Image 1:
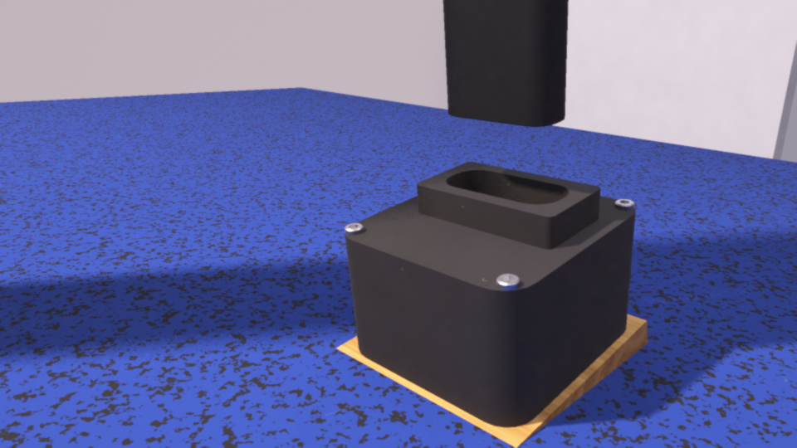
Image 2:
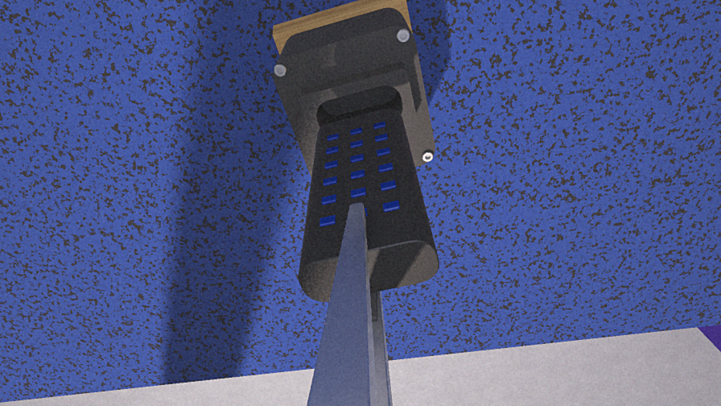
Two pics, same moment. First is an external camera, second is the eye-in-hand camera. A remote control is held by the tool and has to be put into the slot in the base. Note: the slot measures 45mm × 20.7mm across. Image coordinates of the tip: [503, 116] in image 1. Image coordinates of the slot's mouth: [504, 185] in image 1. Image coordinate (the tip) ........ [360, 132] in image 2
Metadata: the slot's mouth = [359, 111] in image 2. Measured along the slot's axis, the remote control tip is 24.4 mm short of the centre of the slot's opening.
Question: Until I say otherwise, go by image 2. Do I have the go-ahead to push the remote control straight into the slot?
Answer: Yes. It's lined up and straight, so slide it straight in.
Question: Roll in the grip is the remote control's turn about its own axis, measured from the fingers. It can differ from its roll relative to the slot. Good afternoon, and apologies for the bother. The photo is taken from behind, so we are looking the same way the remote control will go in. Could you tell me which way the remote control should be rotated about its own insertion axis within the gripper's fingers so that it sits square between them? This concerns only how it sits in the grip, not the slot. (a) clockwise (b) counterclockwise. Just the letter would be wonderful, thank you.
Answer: a
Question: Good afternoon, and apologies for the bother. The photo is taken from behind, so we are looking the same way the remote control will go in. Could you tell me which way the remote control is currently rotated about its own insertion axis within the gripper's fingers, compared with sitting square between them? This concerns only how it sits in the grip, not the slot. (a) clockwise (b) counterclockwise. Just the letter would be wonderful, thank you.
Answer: b
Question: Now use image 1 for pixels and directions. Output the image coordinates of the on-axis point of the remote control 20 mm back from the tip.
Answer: [503, 53]
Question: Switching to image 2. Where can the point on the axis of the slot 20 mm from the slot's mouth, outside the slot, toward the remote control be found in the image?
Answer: [360, 128]
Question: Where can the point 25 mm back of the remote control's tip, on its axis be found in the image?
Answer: [361, 157]
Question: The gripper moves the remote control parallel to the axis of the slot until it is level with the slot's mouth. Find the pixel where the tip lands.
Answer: [359, 111]
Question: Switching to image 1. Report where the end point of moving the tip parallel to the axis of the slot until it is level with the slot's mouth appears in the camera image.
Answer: [504, 185]
